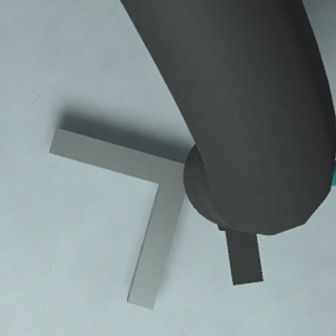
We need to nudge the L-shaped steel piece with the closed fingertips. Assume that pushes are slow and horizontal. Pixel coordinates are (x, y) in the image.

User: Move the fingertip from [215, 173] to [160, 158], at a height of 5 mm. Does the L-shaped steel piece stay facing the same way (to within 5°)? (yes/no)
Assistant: no
